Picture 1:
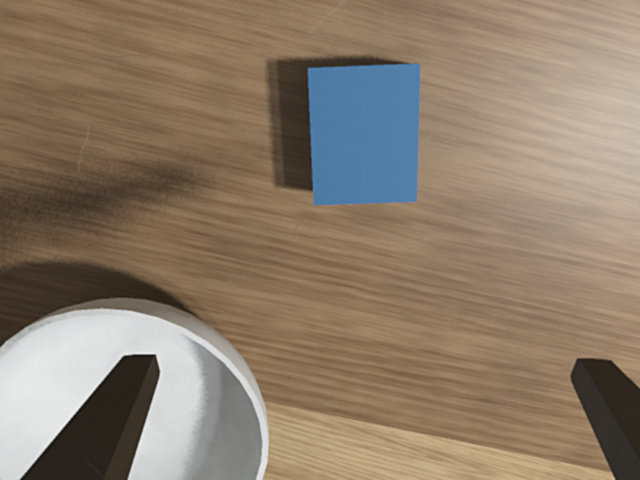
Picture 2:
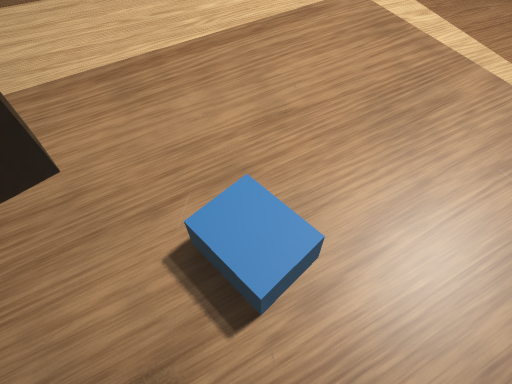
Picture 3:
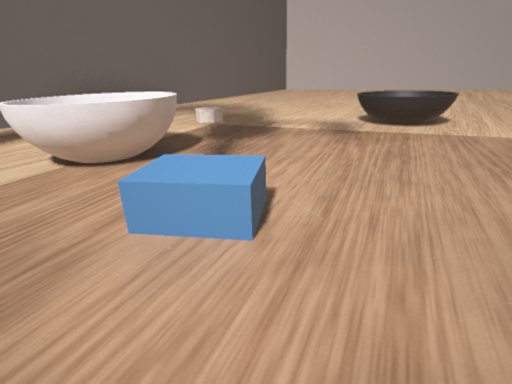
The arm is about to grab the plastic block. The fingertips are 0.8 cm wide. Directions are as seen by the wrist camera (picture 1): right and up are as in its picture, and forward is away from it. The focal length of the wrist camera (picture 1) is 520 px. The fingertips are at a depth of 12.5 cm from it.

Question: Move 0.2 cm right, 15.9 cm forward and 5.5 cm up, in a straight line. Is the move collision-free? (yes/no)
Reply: no

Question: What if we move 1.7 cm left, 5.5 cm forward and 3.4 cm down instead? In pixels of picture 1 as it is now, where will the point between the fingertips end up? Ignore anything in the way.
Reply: (303, 424)

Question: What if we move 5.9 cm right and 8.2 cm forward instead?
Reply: (494, 315)

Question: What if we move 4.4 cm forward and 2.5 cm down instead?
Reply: (353, 409)

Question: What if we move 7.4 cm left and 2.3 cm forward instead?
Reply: (100, 345)

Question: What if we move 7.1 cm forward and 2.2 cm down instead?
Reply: (348, 377)

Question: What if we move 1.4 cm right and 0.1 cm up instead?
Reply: (425, 360)

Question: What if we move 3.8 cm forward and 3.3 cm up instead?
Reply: (354, 231)

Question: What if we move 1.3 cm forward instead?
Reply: (360, 353)
